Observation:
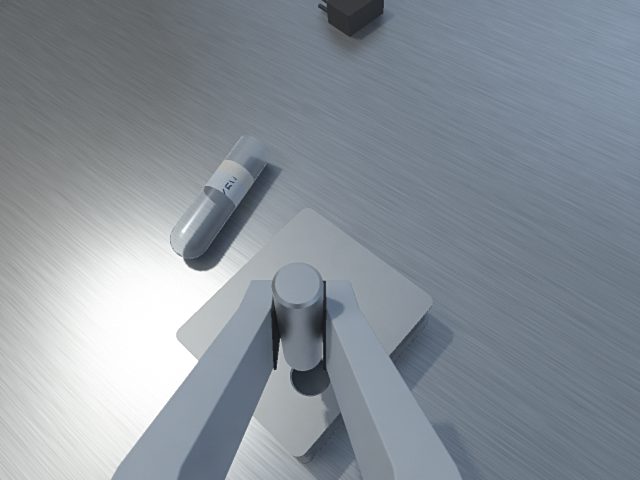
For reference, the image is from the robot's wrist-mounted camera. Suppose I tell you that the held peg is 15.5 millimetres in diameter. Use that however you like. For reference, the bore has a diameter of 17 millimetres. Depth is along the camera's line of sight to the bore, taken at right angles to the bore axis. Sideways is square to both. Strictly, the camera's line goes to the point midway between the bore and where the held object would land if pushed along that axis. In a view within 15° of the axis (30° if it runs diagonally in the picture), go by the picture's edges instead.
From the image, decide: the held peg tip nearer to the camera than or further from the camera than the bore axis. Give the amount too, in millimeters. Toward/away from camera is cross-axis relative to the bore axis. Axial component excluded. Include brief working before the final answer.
Tip at [303, 352], bore at [310, 375]
Gap along the axis ≈ 25.4 mm
Pushed straight in, it lands at [310, 370]
Its miss has a component of 4.9 px further from the camera
Scale that way ≈ 2.24 px/mm
Offset = 4.9 / 2.24 = 2.2 mm
Answer: 2.2 mm further
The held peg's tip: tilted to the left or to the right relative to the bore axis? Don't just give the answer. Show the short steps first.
Tip at [303, 352]
50 mm back along its center line: [298, 300]
If it were straight, that would be at [284, 304]
The difference has a component of 15.1 px to the right
At about 3.16 px/mm, that's 15.1 / 3.16 = 4.8 mm
Its rear end leans asin(4.8 / 50) = 6° that way, so its tip points to the left
Answer: Left
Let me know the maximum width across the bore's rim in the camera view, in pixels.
39
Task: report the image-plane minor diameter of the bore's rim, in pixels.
38
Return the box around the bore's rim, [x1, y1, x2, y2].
[291, 356, 329, 394]
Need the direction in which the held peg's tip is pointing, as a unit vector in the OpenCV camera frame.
[0.00, 0.51, 0.86]
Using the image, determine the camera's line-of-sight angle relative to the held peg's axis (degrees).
19
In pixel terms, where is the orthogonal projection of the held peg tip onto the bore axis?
[303, 358]
